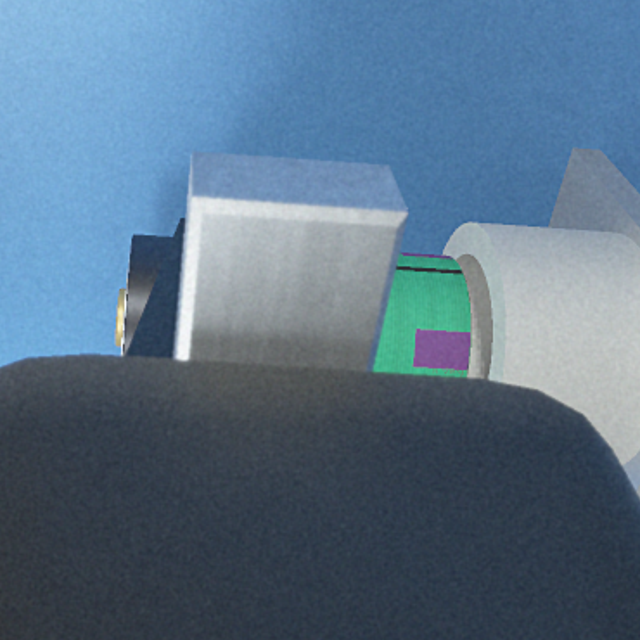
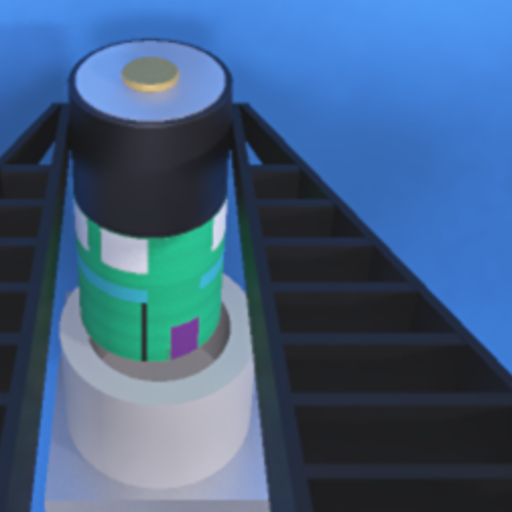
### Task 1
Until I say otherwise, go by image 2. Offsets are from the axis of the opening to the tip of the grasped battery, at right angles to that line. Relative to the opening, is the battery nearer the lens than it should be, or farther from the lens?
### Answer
Farther
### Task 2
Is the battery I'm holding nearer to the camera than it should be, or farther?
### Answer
It's farther than it should be.
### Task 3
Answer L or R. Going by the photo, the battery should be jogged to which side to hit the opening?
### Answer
R
